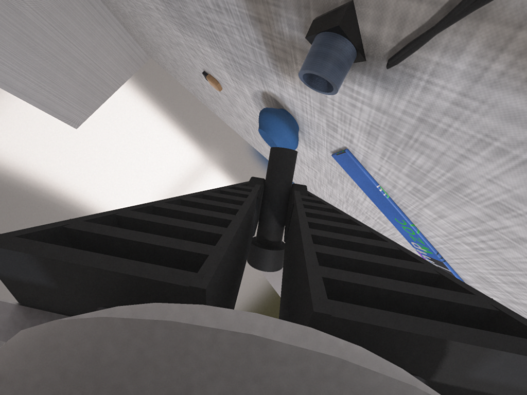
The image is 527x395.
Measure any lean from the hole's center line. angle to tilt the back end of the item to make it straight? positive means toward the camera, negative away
-8.0°

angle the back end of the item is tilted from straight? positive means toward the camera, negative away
+8.0°

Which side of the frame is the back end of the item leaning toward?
Right

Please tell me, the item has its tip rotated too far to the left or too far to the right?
Too far to the left.

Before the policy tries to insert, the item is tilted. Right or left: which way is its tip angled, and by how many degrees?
Left, 17.1 degrees
